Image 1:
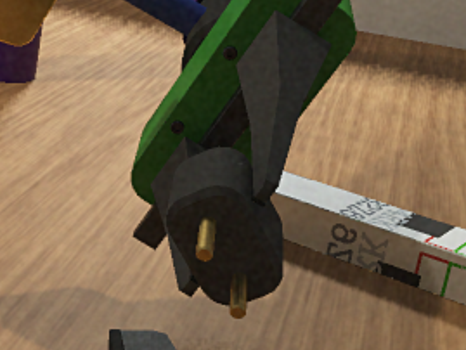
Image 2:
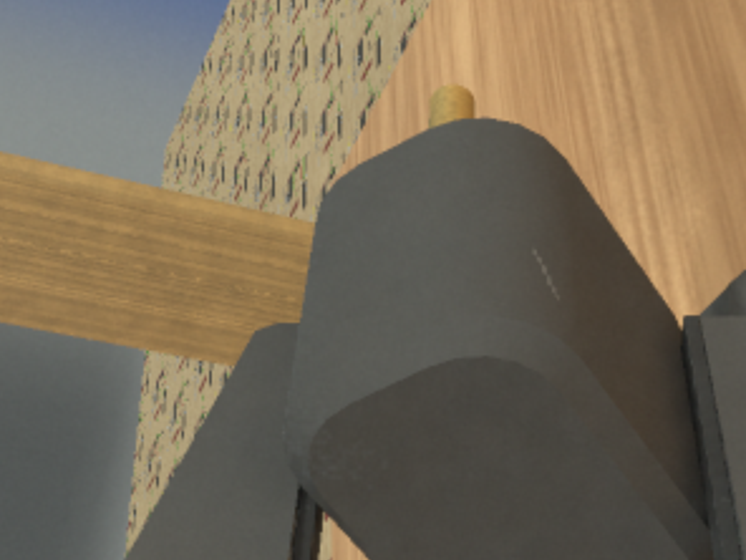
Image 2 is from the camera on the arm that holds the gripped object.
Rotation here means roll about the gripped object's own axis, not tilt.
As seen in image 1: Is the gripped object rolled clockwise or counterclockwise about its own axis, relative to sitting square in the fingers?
clockwise
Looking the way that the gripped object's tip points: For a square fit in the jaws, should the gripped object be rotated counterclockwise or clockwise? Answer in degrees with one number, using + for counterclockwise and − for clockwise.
-30
